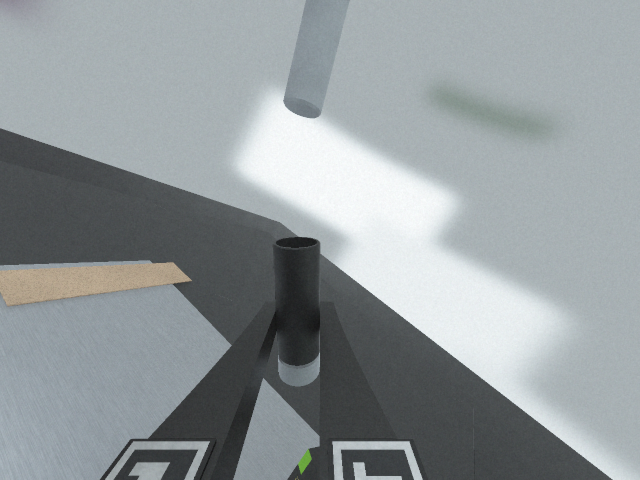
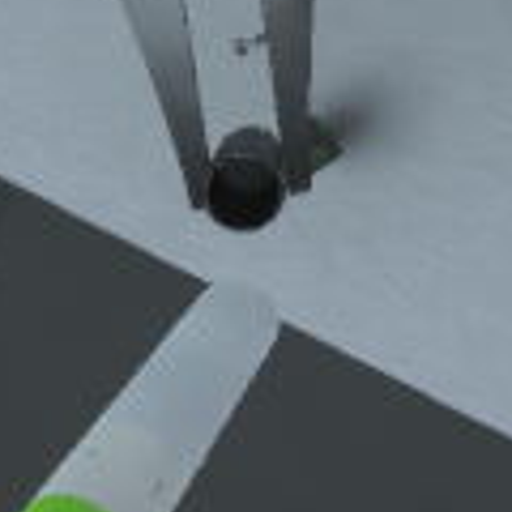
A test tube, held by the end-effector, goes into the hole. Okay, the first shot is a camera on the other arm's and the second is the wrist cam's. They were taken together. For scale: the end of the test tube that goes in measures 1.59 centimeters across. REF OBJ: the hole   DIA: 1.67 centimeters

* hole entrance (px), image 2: (243, 192)
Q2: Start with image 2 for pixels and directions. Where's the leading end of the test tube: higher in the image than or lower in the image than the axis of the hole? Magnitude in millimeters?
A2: 14.4 mm lower
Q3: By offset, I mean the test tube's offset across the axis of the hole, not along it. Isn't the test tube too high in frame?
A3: No
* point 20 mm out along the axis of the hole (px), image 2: (240, 208)
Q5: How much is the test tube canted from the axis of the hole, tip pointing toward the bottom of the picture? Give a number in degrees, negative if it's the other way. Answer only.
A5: -8
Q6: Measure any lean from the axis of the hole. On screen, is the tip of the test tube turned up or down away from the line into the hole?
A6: up
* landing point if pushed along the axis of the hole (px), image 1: (303, 234)
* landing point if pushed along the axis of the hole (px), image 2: (245, 253)
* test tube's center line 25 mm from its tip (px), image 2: (196, 376)
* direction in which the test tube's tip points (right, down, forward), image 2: [0.44, -0.42, 0.80]
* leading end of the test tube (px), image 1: (301, 110)
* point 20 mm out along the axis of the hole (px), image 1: (295, 191)
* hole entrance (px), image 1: (296, 242)
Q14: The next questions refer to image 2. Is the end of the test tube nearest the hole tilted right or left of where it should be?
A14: right
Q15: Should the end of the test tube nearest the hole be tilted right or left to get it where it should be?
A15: left
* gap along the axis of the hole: 51.8 mm
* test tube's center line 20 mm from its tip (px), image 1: (314, 57)
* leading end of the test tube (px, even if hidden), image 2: (238, 317)
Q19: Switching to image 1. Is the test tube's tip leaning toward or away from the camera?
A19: It's leaning toward the camera.
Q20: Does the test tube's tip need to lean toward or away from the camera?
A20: It needs to lean away from the camera.
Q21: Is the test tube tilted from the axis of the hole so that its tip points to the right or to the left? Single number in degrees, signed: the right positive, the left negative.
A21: -15
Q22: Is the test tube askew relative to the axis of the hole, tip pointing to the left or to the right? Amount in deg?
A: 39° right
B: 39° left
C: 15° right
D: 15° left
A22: D
